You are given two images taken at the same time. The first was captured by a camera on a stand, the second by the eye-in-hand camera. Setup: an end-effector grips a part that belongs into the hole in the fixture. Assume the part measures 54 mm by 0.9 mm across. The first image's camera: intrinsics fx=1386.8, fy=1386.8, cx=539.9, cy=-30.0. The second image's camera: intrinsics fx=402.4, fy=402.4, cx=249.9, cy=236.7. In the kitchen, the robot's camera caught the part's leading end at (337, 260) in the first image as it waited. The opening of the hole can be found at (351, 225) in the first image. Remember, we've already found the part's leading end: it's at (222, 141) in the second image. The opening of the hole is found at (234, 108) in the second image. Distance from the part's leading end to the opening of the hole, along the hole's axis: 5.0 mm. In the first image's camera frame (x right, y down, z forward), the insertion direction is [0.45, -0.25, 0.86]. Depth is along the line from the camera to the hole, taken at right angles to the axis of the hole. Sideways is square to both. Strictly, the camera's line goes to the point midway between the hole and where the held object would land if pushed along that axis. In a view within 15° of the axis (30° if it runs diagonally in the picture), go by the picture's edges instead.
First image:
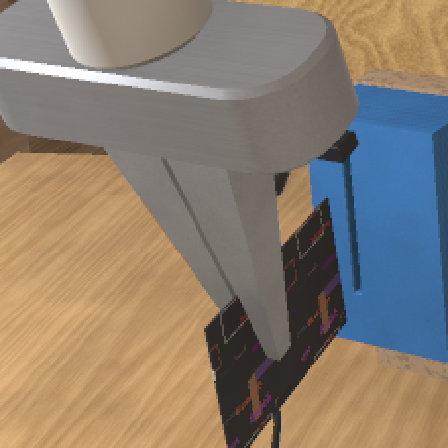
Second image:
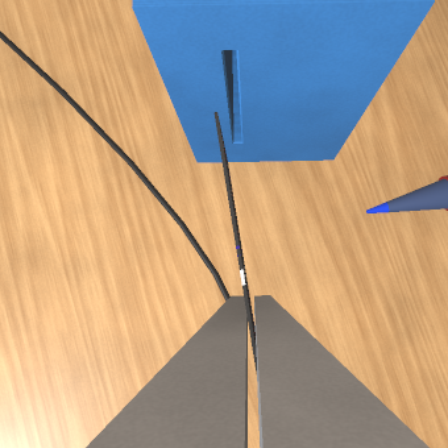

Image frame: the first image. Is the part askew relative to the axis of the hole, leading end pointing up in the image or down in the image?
up
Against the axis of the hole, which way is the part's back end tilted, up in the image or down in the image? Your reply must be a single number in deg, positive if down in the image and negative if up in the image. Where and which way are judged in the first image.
9
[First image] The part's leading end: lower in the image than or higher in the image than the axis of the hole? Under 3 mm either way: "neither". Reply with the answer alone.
lower
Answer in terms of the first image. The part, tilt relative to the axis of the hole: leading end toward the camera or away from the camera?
away
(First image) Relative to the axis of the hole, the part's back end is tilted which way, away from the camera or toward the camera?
toward
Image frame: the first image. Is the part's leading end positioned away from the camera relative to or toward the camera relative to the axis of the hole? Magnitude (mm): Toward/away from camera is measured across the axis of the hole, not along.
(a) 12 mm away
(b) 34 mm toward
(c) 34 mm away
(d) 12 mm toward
a
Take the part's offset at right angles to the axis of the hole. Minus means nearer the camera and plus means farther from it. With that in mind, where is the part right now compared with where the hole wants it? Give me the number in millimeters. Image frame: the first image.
+12 mm
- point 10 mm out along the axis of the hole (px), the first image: (336, 236)
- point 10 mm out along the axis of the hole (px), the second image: (235, 141)
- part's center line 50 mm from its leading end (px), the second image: (247, 296)
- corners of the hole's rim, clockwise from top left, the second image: (223, 51), (236, 51), (241, 143), (234, 143)
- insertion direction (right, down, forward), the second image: [-0.02, -0.99, 0.13]
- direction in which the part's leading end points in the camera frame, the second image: [-0.16, -0.99, 0.04]
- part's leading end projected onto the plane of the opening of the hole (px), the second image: (222, 126)
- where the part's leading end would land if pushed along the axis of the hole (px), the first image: (344, 254)
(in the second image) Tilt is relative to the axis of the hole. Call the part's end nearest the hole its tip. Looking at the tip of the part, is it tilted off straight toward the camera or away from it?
Toward
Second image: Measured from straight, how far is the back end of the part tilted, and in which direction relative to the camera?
5°, away from the camera
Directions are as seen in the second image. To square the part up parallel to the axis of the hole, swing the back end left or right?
left
